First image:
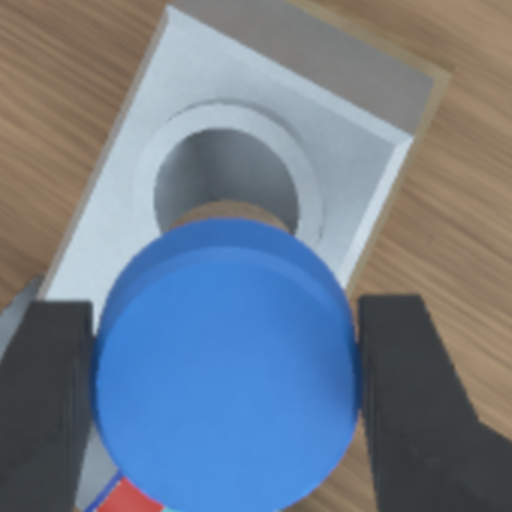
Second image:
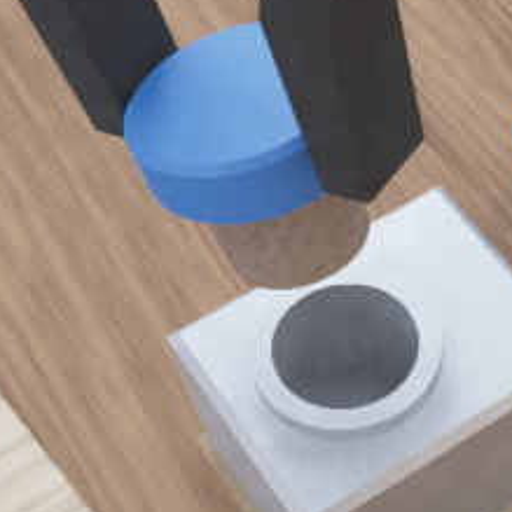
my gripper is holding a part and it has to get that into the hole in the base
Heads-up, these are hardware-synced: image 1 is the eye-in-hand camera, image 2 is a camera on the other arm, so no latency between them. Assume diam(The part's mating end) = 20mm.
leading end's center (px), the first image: [228, 277]
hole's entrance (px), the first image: [225, 204]
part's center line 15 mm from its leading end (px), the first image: [226, 344]
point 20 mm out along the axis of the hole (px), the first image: [181, 261]
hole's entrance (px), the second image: [345, 344]
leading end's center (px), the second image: [299, 237]
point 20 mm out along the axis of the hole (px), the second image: [328, 261]
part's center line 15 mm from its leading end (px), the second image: [261, 146]
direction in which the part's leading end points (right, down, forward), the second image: [0.16, 0.62, 0.76]
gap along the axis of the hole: 19.2 mm
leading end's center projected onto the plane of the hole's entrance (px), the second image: [318, 319]
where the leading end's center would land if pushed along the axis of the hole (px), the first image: [265, 220]
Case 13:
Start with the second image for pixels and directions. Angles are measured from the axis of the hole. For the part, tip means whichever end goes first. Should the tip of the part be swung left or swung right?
It should be swung left.
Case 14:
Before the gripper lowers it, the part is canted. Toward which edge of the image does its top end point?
Left
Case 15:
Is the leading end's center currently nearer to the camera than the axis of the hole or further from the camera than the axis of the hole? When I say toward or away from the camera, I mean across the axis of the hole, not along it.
further
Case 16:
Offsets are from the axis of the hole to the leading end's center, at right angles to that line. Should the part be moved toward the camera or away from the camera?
toward the camera
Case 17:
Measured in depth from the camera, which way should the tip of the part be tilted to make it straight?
Away from the camera
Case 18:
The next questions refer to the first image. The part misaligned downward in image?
Yes
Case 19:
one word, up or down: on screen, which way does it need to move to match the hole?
up
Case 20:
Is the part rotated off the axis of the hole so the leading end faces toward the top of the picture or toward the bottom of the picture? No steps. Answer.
up
